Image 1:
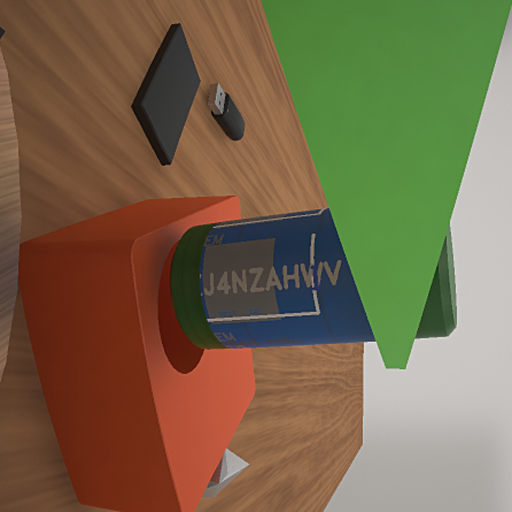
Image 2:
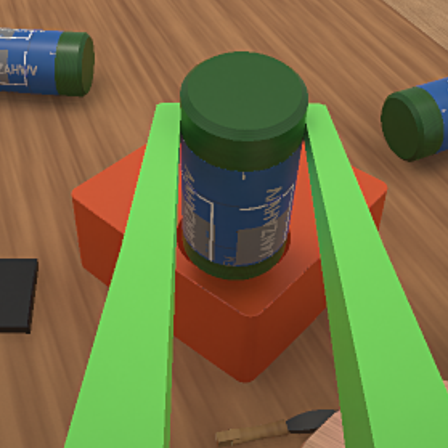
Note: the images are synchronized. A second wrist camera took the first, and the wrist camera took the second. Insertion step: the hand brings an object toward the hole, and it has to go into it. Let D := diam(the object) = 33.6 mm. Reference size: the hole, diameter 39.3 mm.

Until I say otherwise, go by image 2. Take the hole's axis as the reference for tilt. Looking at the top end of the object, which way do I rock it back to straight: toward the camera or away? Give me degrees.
Away from the camera, 9°
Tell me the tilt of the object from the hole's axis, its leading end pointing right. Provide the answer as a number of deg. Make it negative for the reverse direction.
-1
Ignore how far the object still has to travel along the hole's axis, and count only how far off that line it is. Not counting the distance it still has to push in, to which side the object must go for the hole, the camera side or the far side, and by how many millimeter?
To the far side, 9.7 mm.
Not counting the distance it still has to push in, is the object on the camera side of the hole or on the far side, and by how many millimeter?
On the camera side, 9.7 mm.
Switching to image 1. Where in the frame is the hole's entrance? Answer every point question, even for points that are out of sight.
[187, 306]
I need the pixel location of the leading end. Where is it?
[198, 287]
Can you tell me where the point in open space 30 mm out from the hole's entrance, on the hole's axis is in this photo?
[285, 307]
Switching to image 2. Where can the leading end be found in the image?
[234, 240]
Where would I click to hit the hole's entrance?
[233, 234]
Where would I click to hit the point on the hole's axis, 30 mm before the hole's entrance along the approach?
[236, 167]
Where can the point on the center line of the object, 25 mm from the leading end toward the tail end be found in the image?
[237, 192]
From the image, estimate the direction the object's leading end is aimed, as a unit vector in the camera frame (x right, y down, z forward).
[-0.02, 0.78, 0.63]
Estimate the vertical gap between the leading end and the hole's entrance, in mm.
7.1
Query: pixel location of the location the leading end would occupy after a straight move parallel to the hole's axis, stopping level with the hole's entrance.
[233, 255]
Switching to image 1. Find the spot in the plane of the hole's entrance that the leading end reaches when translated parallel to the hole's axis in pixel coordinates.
[175, 287]
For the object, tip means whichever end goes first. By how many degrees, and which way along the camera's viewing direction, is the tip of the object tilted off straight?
8° away from the camera
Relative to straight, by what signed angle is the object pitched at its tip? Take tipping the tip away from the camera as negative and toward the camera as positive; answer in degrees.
-8°
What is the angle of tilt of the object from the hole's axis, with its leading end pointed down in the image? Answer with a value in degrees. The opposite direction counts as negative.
5
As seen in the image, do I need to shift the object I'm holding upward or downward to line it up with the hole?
downward
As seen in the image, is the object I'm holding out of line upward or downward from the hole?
upward
